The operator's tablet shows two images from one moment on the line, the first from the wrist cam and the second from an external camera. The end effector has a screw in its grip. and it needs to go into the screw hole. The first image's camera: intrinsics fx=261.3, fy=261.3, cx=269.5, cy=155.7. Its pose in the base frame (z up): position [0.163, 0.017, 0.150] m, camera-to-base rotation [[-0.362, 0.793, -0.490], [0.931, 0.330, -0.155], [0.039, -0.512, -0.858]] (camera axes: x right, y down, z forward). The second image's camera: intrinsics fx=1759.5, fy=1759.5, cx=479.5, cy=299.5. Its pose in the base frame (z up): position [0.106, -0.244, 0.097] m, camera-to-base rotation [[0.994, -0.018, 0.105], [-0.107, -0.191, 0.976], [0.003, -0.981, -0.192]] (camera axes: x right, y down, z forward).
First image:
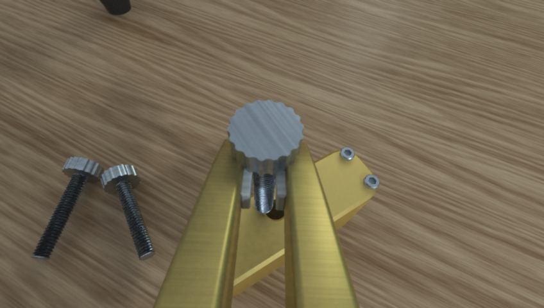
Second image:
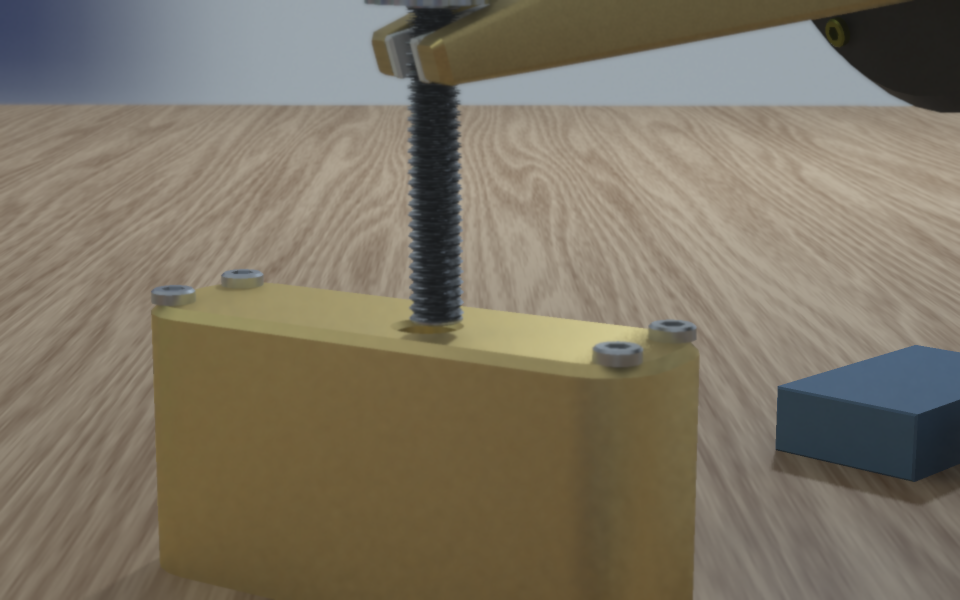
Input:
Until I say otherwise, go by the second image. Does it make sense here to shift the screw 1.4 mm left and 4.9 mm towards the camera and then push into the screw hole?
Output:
Not yet. That move goes the wrong way. Shift the screw 1.4 mm left and 4.9 mm away from the camera. Then push it straight in.
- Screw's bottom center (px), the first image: [263, 205]
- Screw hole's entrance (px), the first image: [275, 208]
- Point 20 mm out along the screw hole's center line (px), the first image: [278, 189]
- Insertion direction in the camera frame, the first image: [-0.04, 0.51, 0.86]
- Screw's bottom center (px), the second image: [436, 321]
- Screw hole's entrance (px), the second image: [427, 326]
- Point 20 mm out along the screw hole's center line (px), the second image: [426, 191]
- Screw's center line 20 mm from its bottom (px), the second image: [435, 183]
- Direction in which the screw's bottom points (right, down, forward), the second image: [0.01, 0.98, 0.21]
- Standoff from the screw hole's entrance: 1.8 mm
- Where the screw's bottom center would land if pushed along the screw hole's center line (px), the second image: [436, 333]
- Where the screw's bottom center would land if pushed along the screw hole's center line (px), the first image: [263, 206]
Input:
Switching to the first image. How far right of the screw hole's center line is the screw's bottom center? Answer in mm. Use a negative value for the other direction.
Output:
-5.1
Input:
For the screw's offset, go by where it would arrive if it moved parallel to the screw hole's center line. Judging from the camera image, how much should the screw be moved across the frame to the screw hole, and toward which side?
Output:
5.1 mm toward the right
